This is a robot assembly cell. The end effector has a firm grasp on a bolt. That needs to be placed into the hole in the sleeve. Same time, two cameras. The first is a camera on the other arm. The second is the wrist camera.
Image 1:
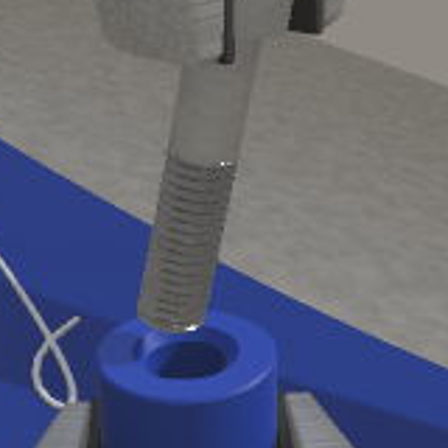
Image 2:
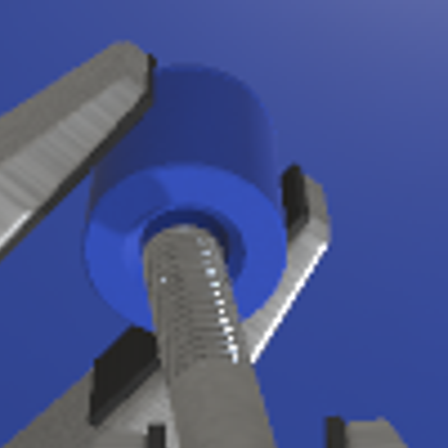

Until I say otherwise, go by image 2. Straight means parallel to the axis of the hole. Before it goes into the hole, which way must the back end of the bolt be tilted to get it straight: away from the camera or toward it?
The back end must be tilted 8° toward the camera.
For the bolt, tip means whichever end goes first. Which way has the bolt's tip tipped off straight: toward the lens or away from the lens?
Toward the lens, by 8°.
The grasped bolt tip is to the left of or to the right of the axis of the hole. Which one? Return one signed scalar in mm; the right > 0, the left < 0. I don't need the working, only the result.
0
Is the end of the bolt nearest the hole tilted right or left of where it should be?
left
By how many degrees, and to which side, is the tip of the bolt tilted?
9° to the left
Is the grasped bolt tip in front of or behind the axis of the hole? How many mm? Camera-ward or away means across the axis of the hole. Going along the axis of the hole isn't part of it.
in front, 2 mm
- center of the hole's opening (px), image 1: [185, 351]
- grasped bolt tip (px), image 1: [170, 316]
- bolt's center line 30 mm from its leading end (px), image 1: [217, 76]
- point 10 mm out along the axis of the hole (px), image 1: [182, 277]
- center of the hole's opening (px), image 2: [184, 254]
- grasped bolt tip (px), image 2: [181, 255]
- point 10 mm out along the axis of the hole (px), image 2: [183, 302]
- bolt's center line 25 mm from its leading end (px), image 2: [220, 420]
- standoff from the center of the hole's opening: 4 mm
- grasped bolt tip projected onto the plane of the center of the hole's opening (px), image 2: [181, 236]
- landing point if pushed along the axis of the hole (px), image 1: [171, 345]
